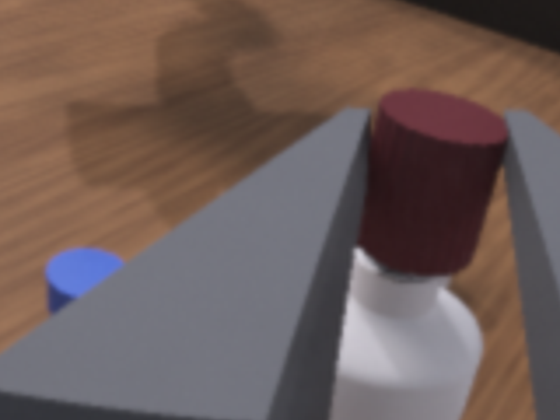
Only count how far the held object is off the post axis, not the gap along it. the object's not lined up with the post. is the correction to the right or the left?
to the left

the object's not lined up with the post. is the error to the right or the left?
to the right

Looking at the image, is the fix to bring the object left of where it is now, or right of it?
The fix is to bring it left.

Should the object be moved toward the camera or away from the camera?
away from the camera

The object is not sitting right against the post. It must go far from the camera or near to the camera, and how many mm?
Far from the camera, by 8.2 mm.

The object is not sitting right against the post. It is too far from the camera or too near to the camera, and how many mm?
Too near to the camera, by 8.2 mm.
